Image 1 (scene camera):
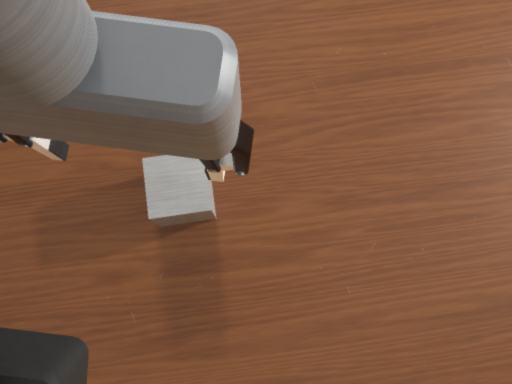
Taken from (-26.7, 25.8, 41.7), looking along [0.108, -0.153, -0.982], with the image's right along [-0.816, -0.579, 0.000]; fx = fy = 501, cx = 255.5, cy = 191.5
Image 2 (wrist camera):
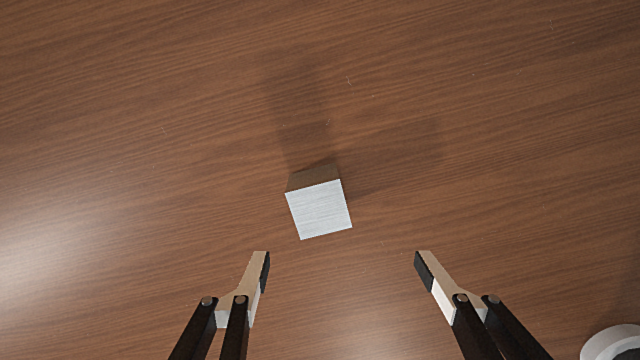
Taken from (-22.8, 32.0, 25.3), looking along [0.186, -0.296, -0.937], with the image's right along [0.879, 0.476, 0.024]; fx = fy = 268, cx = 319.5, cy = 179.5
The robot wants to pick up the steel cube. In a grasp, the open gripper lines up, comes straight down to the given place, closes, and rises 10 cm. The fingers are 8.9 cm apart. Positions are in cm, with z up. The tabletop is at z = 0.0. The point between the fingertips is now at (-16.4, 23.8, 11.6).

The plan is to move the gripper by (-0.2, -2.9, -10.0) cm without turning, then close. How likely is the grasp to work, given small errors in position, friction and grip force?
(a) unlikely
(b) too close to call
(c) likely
b

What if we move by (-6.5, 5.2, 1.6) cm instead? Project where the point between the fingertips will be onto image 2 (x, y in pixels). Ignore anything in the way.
(281, 140)

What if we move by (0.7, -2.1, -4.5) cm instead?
(330, 246)

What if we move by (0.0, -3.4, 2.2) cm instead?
(316, 326)

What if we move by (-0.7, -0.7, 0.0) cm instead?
(326, 261)
